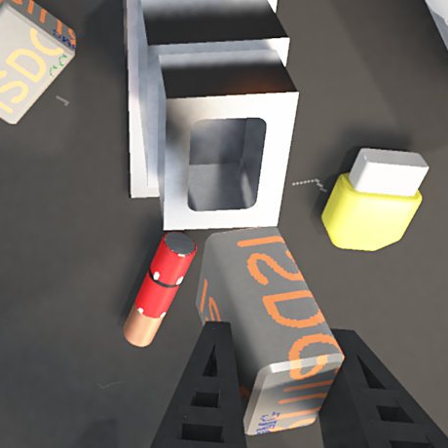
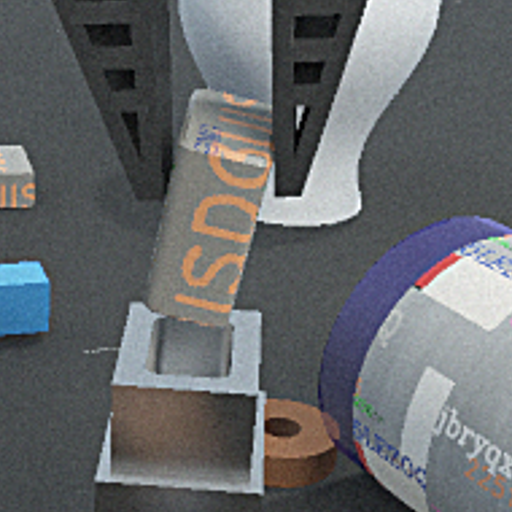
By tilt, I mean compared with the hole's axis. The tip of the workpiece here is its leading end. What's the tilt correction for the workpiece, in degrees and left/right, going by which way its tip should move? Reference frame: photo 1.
7.9° right

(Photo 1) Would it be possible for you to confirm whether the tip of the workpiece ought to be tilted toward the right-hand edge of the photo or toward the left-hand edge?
It ought to be tilted toward the right-hand edge.

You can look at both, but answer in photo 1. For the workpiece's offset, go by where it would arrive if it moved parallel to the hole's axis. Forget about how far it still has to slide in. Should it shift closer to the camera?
Yes

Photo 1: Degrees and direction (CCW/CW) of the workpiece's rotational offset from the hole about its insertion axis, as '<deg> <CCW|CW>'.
1.8 CW

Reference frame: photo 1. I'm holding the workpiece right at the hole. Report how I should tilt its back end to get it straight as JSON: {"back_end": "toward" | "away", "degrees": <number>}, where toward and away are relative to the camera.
{"back_end": "toward", "degrees": 8.0}

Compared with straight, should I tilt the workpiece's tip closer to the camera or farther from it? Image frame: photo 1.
Farther from the camera.

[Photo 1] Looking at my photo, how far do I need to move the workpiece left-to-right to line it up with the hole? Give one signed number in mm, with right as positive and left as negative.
+2.8 mm

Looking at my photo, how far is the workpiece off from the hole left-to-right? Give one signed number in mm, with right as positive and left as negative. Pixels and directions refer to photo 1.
-2.8 mm

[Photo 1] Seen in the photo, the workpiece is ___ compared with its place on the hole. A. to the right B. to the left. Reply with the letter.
B
